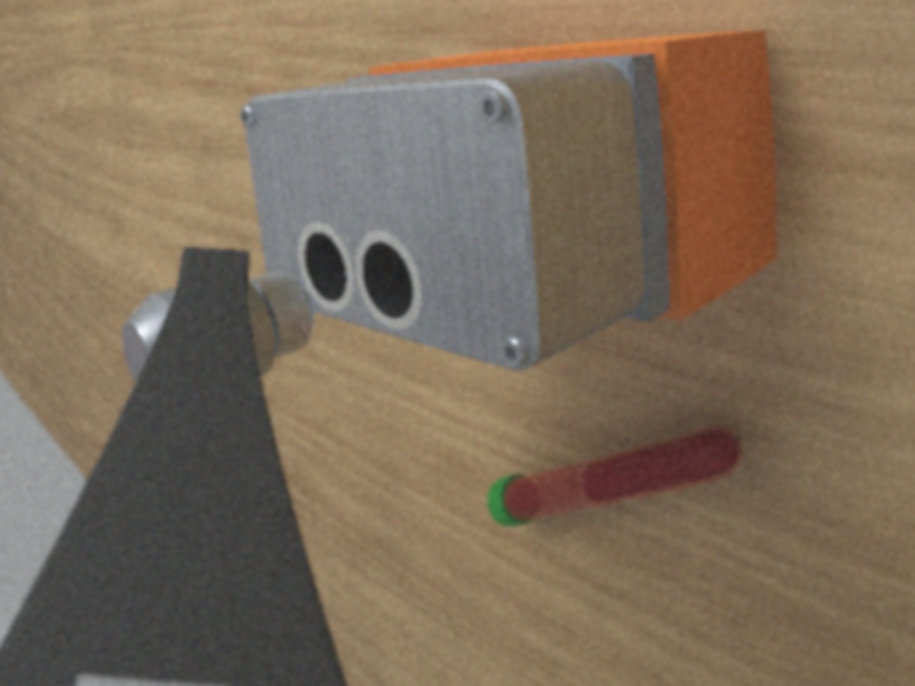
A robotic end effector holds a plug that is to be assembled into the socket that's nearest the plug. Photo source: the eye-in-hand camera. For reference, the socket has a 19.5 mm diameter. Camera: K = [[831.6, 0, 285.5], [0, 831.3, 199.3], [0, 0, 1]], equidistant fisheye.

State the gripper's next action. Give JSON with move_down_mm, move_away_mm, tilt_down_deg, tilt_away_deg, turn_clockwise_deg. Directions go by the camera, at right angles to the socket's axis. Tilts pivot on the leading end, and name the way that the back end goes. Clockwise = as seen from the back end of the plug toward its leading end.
{"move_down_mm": 0.6, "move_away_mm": -2.0, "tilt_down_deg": 0, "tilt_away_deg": 0, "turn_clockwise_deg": 0}
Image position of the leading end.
[297, 307]
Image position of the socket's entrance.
[386, 280]
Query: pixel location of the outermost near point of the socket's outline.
[410, 272]
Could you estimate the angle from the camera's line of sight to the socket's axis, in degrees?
54
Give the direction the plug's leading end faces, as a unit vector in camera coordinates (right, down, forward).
[0.83, -0.20, 0.52]
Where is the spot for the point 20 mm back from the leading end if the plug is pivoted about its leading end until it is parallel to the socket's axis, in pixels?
[221, 331]
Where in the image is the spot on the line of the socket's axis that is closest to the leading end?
[302, 308]
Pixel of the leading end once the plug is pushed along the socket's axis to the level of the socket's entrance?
[381, 279]
